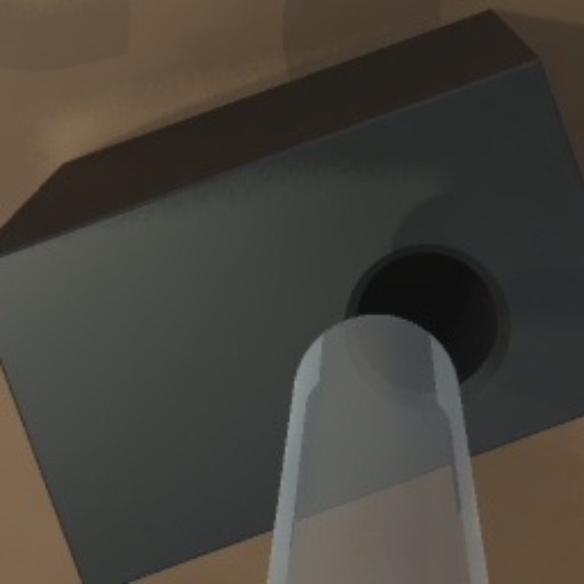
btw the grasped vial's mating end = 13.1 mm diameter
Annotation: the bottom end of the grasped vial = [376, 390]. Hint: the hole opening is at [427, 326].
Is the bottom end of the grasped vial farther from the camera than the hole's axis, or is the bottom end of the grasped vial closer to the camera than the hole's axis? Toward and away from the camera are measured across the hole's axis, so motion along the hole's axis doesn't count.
closer

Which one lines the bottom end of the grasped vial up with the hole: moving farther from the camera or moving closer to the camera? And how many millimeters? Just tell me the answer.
3.5 mm farther

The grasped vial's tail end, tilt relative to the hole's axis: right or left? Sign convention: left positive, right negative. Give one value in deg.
+1.2

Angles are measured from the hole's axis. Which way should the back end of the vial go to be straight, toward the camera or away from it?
Toward the camera, by 1.9°.

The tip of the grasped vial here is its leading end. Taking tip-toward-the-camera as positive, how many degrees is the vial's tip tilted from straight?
1.9 degrees

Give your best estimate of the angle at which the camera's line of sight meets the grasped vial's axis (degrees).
23.1

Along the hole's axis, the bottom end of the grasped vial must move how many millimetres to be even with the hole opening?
23.5 mm

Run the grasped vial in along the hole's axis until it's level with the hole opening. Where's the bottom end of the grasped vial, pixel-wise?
[371, 296]
